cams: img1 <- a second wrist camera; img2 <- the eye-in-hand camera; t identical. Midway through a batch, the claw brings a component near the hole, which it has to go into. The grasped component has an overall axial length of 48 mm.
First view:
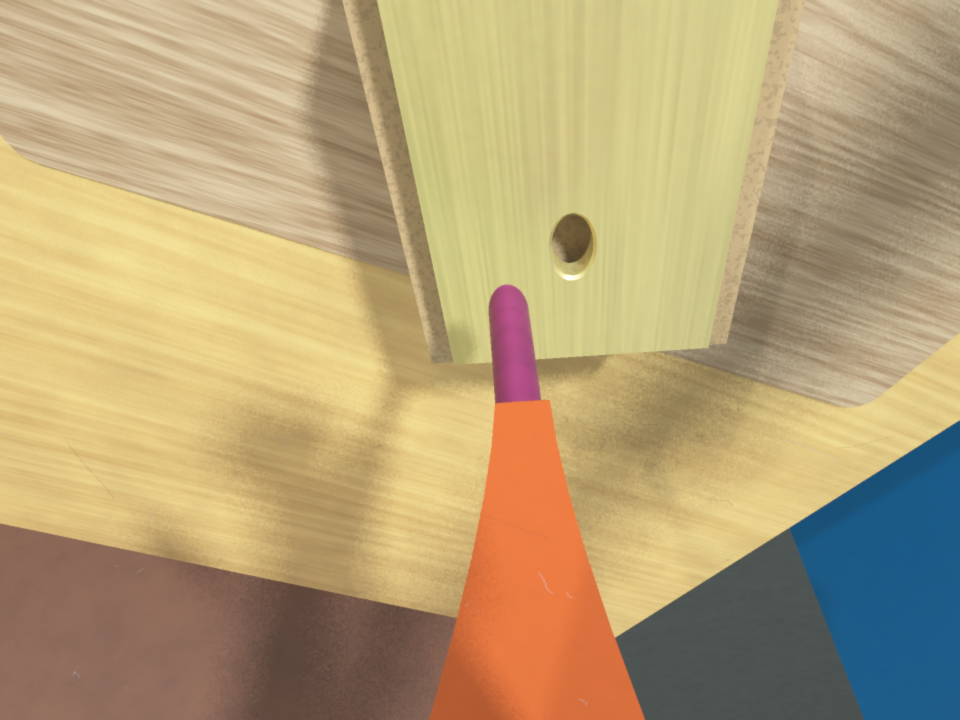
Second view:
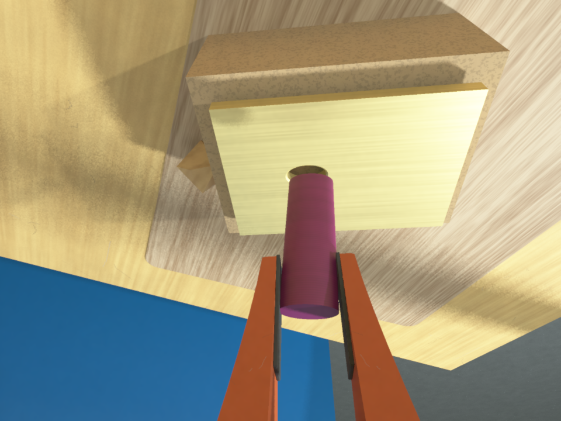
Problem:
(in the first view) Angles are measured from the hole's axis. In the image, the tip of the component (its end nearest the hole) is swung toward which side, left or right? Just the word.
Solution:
left
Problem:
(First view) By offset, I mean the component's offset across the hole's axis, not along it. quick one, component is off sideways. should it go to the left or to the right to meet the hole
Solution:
to the right
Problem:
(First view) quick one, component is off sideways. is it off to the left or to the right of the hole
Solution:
to the left
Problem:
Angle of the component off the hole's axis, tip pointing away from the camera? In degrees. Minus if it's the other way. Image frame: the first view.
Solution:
-4
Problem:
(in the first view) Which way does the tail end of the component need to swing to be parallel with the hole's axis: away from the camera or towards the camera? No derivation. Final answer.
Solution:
Towards
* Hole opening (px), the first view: x=572, y=248
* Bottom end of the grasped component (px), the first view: x=508, y=313
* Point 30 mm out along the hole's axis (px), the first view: x=586, y=334
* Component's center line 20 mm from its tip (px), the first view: x=516, y=388
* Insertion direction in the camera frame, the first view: [0.03, -0.69, 0.72]
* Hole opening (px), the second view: x=306, y=175
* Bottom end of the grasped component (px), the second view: x=310, y=182
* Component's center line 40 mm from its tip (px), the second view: x=309, y=283
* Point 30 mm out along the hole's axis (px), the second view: x=309, y=226
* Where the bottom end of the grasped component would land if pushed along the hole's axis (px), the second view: x=308, y=145
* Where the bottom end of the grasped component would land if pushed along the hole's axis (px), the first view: x=507, y=249
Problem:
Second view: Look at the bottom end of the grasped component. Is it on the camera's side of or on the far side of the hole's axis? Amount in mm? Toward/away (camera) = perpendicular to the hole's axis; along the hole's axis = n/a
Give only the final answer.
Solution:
Camera's side, 14.7 mm
